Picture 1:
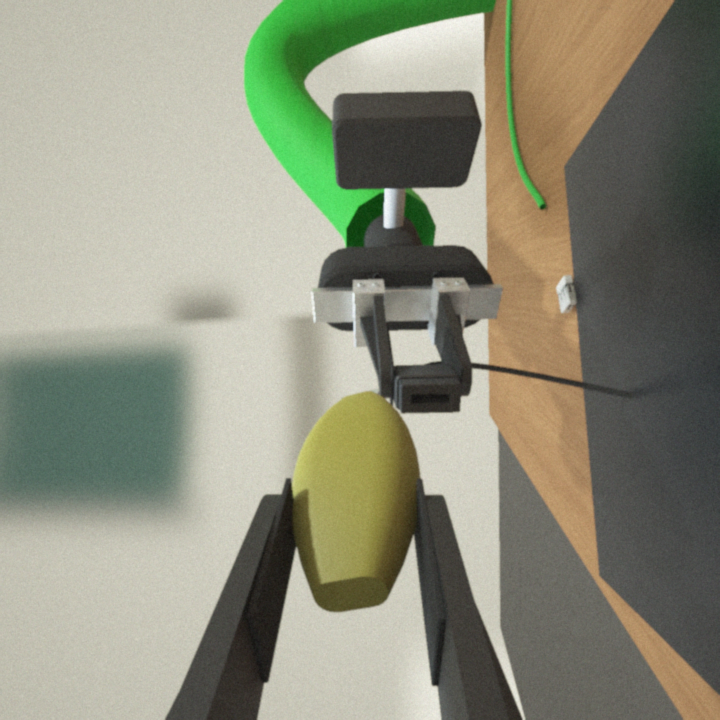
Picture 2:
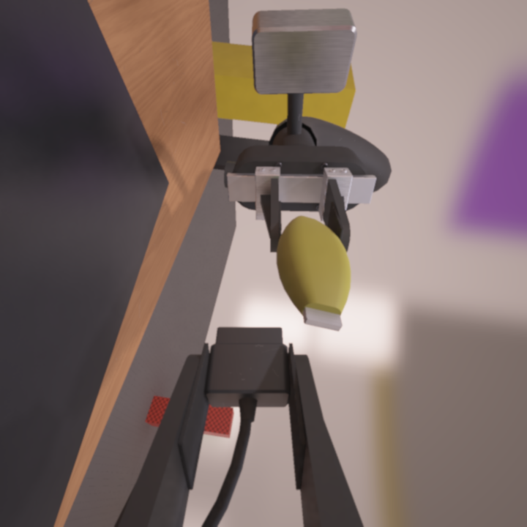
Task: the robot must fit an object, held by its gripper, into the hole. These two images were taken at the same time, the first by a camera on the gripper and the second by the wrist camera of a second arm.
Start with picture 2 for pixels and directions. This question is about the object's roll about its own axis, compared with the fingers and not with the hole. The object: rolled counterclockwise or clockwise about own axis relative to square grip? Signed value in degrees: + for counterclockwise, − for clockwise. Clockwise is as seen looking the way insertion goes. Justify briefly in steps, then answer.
Across its tip, its midline runs from (306, 321) to (340, 329)
Square in the fingers, that would run from (304, 324) to (342, 326)
So it's rolled about 16° counterclockwise
So: 16
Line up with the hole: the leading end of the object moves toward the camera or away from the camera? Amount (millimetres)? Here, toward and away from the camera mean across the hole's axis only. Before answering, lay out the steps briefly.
Picture 2: tip at (323, 325), hole at (250, 334)
Picture 1: tip at (360, 396), hole at (430, 398)
Let g be the gap along the axis, d the offset away from picture 2's camera, and s the offset to the right in picture 2
s ≈ 28.3 mm
In picture 2 it looks 4.2 mm out along the axis: 0.88 g - 0.48 d + 0.07 s = 4.2
In picture 1 it looks -12.9 mm out along the axis: 0.4 g + 0.78 d - 0.49 s = -12.9
Solving: g = 2.5 mm, d = 0.0 mm
So: 0.0 mm
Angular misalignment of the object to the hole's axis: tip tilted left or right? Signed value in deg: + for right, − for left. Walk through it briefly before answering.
Tip at (323, 325)
50 mm back along its center line: (310, 252)
If it were straight, that would be at (309, 238)
The difference has a component of 1.9 px right
At about 1.95 px/mm, that's 1.9 / 1.95 = 1.0 mm
Its rear end leans asin(1.0 / 50) = 1° that way, so its tip points left
So: -1
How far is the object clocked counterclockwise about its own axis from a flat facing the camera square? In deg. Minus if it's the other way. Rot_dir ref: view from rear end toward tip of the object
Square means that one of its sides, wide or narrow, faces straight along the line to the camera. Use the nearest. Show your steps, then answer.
Across its tip, its midline runs from (306, 321) to (340, 329)
Square to the camera, that would run from (305, 327) to (342, 323)
So it's rolled about 29° counterclockwise
So: 29
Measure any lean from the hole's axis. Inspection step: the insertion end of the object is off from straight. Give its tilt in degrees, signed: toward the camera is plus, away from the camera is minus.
10°
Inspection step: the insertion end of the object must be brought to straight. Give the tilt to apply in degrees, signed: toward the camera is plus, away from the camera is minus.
-10°
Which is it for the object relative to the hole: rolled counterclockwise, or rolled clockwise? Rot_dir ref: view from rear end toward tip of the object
counterclockwise
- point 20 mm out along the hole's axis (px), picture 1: (441, 419)
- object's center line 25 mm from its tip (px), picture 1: (358, 434)
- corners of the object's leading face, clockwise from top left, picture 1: (342, 397), (376, 388), (379, 395), (344, 403)
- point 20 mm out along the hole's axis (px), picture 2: (251, 293)
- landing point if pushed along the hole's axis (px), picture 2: (324, 331)
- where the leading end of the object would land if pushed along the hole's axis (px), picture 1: (360, 394)
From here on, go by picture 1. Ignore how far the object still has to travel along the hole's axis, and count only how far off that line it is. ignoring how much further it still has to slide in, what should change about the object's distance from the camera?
make it farther
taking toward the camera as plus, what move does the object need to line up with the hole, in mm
-9.6 mm
